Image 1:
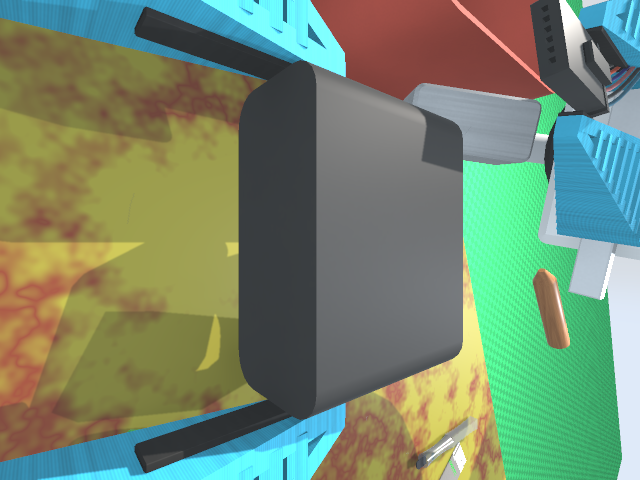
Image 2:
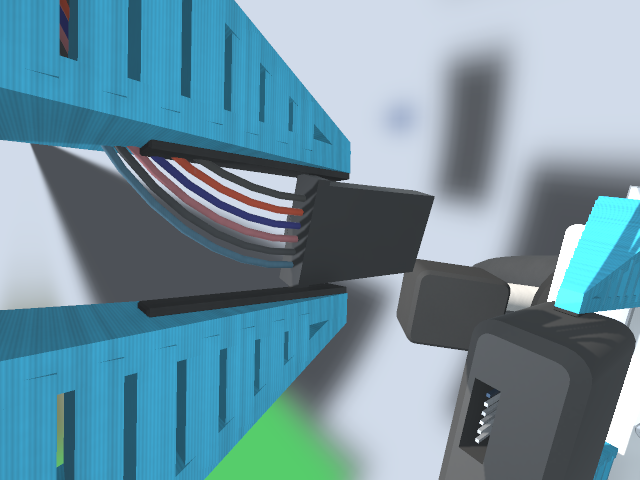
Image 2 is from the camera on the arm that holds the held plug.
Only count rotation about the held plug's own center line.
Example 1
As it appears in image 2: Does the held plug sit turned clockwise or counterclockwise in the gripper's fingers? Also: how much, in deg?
Clockwise, 18°
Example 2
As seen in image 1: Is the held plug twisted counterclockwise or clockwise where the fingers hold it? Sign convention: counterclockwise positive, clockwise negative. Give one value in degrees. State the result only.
18
